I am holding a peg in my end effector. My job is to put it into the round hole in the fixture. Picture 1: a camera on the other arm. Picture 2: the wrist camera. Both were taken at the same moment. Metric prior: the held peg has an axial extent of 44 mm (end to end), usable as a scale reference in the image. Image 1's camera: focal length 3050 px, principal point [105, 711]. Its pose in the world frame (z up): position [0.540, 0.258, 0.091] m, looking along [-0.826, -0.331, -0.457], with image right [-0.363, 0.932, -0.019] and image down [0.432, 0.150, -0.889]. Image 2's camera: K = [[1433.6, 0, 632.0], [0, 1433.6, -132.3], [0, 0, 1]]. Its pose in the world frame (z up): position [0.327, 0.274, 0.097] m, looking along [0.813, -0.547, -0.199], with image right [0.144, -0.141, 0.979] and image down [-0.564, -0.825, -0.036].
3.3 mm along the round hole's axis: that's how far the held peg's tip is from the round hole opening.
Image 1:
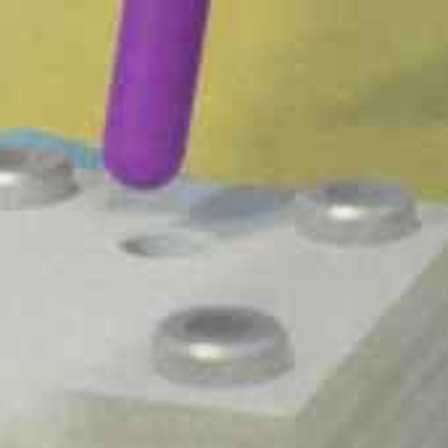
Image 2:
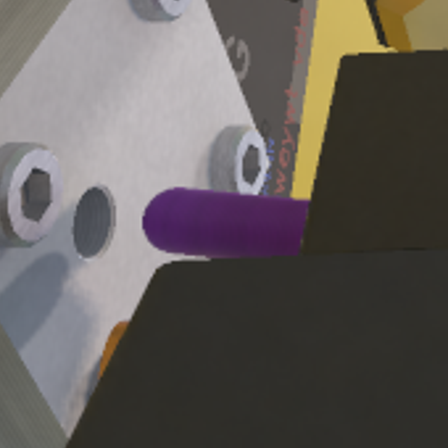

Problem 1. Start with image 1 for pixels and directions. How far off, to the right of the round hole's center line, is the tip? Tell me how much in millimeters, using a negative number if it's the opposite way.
-1.6
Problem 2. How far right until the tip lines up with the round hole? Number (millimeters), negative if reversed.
1.6
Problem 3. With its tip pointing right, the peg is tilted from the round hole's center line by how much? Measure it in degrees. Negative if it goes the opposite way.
-10
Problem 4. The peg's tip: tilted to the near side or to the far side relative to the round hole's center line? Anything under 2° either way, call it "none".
Near side
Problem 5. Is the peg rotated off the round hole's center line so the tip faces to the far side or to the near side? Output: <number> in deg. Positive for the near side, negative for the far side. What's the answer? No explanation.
8
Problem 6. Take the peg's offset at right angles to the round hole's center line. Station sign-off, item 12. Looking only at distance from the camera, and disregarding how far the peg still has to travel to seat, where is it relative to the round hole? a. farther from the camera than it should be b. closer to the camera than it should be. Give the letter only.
b
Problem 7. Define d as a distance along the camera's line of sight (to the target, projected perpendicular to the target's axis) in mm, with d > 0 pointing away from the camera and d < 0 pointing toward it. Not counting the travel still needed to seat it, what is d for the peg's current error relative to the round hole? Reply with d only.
-1.1
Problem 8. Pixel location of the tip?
[136, 189]
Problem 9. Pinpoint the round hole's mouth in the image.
[167, 242]
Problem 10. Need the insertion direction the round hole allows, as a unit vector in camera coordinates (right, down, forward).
[0.02, 0.89, 0.46]
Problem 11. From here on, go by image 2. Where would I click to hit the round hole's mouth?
[95, 222]
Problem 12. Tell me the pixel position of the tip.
[151, 217]
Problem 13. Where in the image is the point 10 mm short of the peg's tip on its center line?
[263, 229]
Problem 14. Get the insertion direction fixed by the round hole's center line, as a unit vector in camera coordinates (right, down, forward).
[-0.98, 0.04, 0.20]
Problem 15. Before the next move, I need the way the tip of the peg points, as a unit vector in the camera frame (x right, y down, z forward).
[-0.91, 0.02, 0.41]
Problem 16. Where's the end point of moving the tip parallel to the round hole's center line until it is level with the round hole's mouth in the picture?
[110, 216]
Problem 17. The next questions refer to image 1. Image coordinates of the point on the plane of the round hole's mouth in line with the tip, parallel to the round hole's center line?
[137, 249]
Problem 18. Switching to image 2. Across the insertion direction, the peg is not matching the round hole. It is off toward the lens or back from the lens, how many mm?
Back from the lens, 1.9 mm.
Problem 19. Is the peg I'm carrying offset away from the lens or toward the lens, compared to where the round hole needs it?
It's offset away from the lens.
